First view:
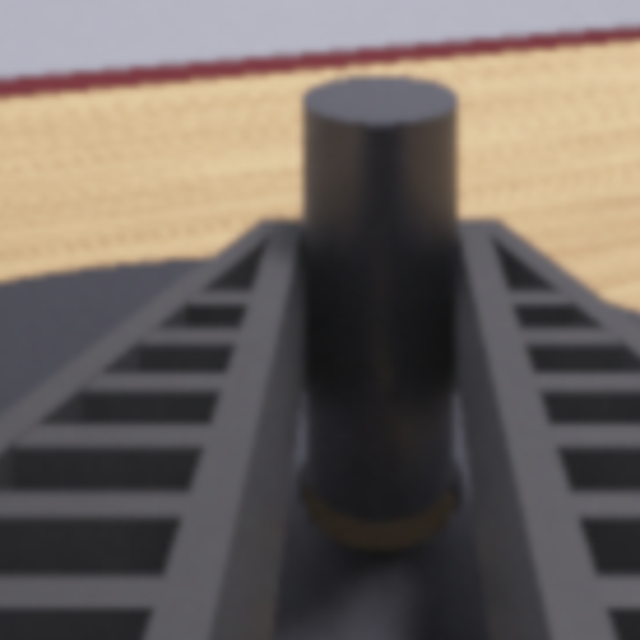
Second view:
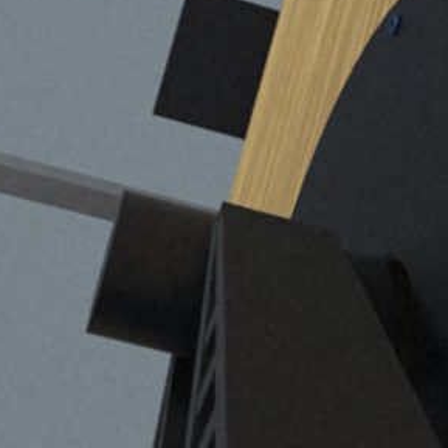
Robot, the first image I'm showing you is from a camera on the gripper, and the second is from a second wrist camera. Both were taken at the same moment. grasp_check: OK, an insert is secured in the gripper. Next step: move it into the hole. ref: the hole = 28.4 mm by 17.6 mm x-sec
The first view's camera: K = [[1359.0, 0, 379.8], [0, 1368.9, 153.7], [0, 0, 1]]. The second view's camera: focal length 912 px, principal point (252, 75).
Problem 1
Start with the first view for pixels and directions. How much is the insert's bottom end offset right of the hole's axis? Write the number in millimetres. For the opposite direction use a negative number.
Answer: 0.0

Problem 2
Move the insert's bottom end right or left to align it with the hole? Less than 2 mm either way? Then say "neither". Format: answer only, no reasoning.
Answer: neither

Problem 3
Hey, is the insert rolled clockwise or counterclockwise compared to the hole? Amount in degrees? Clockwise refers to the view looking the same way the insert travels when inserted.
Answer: 0°

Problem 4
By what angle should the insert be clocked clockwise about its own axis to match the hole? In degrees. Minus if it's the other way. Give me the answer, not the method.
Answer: 0
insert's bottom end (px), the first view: (380, 463)
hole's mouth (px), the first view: (380, 481)
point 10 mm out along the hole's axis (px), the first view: (380, 399)
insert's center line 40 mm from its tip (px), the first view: (380, 120)
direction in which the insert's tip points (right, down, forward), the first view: [0.00, 0.97, 0.23]
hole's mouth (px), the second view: (386, 328)
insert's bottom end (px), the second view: (372, 325)
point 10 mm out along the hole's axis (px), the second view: (325, 313)
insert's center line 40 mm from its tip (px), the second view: (122, 261)
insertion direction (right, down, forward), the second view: [0.95, 0.27, 0.13]
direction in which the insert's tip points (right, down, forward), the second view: [0.95, 0.27, 0.13]
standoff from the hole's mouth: 2.2 mm
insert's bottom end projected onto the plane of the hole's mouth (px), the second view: (386, 328)
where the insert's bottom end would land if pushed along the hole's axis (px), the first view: (380, 481)
